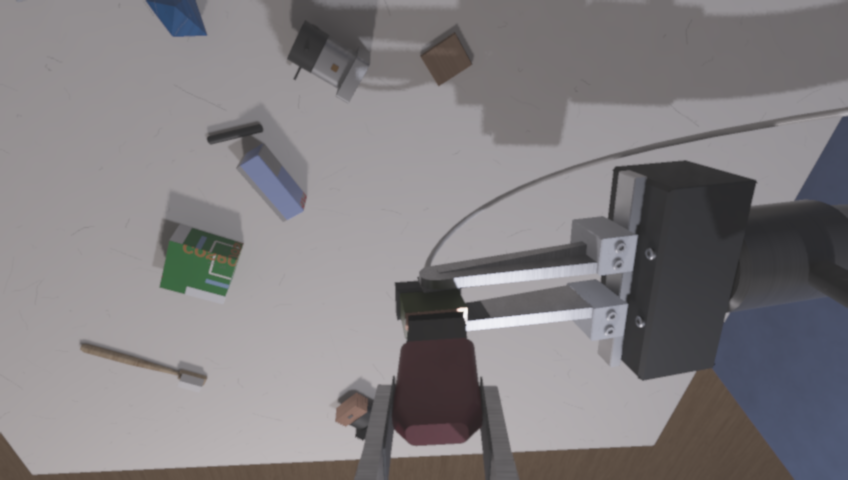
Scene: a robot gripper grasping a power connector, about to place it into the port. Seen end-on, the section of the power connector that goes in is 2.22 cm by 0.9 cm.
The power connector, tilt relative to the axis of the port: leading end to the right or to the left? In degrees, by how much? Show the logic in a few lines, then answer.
Leading end at (437, 328)
50 mm back along its center line: (437, 422)
If it were straight, that would be at (468, 418)
The difference has a component of 30.5 px to the left
At about 3.41 px/mm, that's 30.5 / 3.41 = 8.9 mm
Its back end leans asin(8.9 / 50) = 10° that way, so its leading end points to the right
Answer: right, 10 deg
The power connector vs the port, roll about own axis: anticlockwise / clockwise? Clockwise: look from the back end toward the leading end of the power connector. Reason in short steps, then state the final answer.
Across its leading end, its midline runs from (409, 330) to (466, 326)
Matched to the port, that would run from (409, 328) to (466, 329)
So it's rolled about 5° anticlockwise
Answer: anticlockwise
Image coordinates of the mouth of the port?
(436, 323)
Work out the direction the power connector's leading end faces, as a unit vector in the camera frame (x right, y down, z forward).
[0.02, -0.38, 0.92]
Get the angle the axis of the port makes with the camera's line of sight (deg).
33 deg
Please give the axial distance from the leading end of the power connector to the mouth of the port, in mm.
4.2 mm
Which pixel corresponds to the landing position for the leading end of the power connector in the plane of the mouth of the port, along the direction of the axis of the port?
(436, 323)
